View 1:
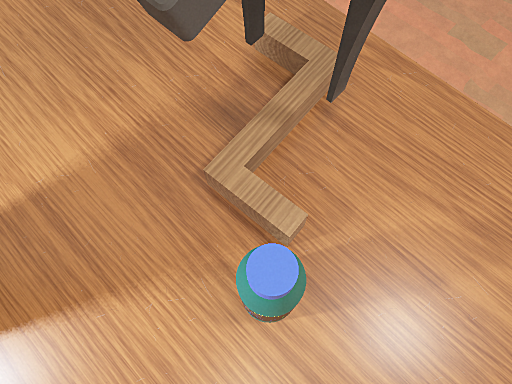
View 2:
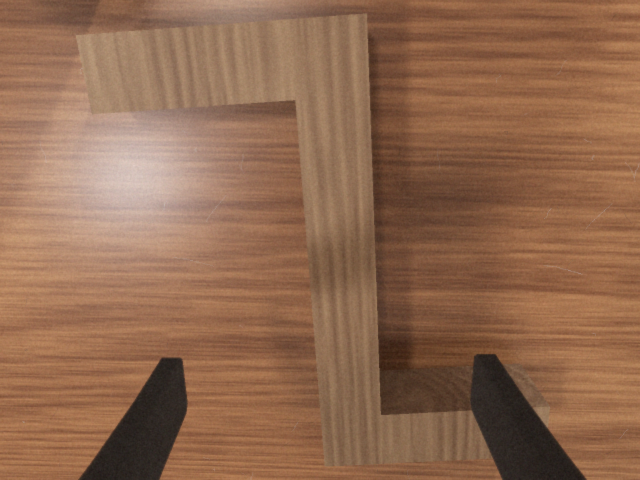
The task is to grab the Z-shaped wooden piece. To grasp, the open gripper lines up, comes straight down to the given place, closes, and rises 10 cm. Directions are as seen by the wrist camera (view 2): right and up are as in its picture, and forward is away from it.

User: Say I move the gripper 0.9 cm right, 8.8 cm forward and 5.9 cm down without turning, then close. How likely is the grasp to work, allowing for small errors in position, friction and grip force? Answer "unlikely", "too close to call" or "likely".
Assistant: unlikely

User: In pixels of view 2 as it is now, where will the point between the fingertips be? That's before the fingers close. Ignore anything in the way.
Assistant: (346, 457)

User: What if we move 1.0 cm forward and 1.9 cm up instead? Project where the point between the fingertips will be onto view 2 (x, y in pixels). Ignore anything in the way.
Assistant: (326, 300)

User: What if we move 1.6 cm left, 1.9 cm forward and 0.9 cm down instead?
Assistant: (270, 393)

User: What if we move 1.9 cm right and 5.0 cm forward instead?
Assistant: (380, 339)
